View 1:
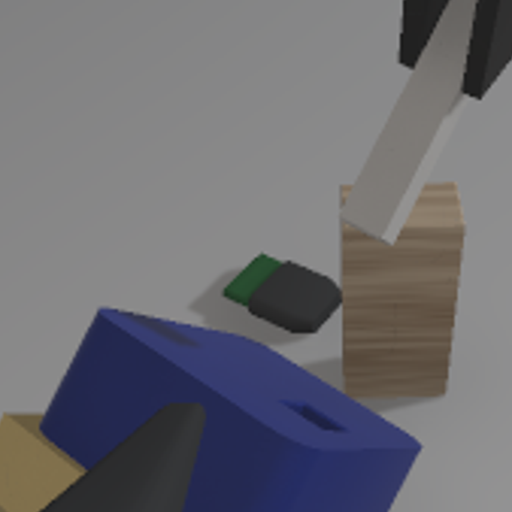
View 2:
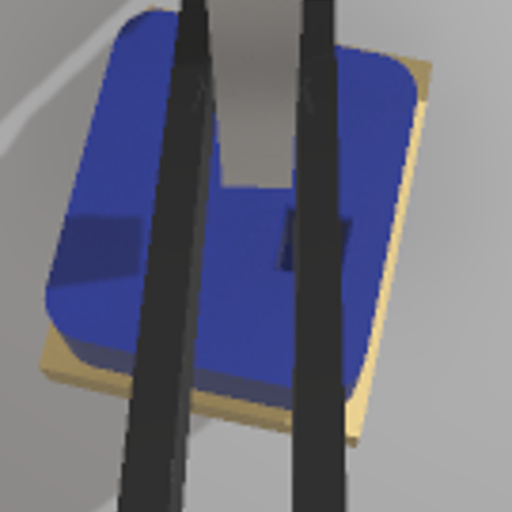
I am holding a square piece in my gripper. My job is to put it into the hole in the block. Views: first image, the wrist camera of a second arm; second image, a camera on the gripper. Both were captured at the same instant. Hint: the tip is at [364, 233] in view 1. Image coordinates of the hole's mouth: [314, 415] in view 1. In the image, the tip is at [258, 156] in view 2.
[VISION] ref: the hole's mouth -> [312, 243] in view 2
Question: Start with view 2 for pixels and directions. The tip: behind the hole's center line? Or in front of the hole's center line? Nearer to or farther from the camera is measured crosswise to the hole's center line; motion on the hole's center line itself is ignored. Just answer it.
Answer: Behind
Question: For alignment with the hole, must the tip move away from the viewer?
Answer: No
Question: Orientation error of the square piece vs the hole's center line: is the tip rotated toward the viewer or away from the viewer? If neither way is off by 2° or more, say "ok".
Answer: ok
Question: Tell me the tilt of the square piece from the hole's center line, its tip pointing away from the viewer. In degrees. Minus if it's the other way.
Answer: 0
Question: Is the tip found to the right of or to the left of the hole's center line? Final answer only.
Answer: Left
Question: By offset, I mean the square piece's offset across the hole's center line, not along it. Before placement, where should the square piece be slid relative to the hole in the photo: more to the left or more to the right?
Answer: It should be slid more to the right.
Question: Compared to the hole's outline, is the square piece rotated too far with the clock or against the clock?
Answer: against
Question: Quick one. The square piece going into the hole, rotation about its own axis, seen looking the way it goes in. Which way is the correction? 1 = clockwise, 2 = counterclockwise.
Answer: 1
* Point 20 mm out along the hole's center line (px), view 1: [360, 326]
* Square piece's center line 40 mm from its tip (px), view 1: [455, 58]
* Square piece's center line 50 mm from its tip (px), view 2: [256, 23]
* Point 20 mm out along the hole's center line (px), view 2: [315, 211]
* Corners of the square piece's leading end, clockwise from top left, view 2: [229, 127], [289, 128], [287, 185], [227, 183]
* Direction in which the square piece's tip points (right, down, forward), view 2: [-0.03, 0.44, 0.90]
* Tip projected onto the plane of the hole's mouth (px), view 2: [259, 223]
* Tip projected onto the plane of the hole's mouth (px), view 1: [282, 392]
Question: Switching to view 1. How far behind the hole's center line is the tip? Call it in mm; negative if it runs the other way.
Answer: 5.8
